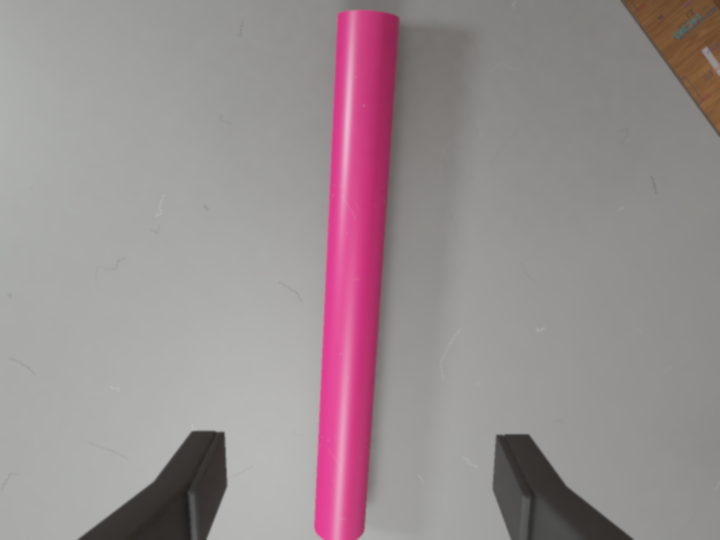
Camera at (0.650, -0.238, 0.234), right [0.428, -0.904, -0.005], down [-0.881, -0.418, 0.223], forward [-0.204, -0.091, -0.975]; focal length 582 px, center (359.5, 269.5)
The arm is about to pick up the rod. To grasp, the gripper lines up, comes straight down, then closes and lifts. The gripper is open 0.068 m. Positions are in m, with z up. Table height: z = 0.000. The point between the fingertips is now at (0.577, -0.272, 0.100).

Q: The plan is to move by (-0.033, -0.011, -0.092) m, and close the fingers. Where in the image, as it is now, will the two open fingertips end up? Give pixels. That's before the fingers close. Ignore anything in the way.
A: (270, 416) and (431, 417)

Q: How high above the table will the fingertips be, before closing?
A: 0.008 m

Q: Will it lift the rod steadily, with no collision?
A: Yes

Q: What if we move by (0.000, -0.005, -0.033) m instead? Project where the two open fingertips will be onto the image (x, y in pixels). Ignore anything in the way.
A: (265, 406) and (484, 409)

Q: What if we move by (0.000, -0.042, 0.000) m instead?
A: (375, 521) and (636, 524)

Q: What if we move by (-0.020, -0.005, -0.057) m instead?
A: (254, 423) and (443, 425)
